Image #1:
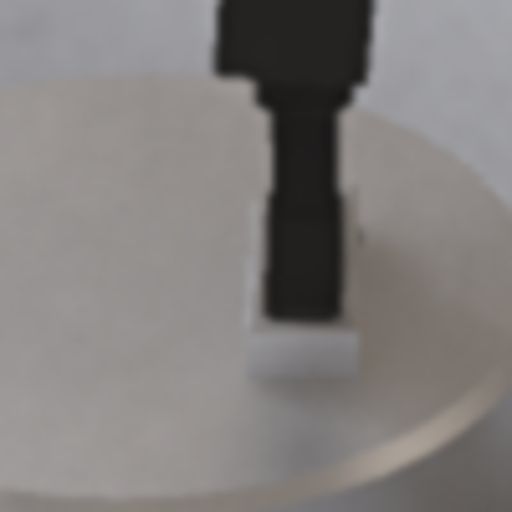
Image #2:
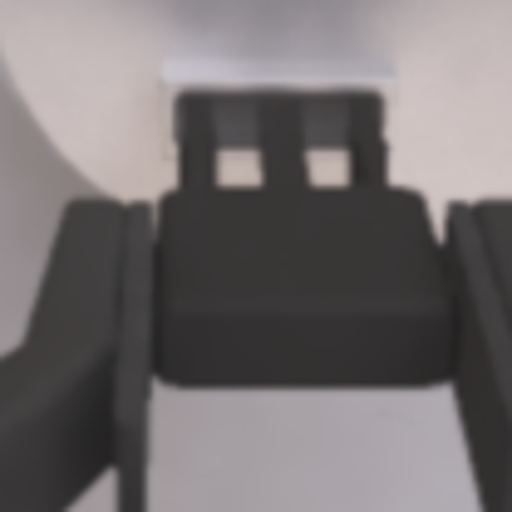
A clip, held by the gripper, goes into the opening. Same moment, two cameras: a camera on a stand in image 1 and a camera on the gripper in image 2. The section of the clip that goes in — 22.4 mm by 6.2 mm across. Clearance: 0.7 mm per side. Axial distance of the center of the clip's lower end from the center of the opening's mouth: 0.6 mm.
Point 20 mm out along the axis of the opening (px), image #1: (303, 70)
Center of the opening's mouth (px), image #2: (279, 121)
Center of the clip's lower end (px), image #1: (306, 248)
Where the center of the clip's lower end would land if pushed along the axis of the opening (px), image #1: (306, 254)
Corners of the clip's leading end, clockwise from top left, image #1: (275, 192), (340, 193), (338, 306), (271, 306)
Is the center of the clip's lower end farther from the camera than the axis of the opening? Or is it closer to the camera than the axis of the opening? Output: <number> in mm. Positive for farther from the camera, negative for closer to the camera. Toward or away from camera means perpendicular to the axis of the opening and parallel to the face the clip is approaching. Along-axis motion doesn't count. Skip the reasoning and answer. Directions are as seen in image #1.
0
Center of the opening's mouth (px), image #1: (304, 253)
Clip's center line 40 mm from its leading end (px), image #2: (303, 328)
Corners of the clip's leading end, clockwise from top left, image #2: (188, 100), (369, 100), (367, 150), (188, 150)
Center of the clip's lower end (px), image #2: (278, 125)
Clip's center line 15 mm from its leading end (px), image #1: (306, 111)
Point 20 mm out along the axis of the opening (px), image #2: (290, 209)
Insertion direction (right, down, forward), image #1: [-0.02, 0.83, 0.55]
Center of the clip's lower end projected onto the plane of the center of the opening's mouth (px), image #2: (278, 123)
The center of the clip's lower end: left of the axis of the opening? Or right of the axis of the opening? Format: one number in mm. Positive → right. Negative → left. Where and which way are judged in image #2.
0
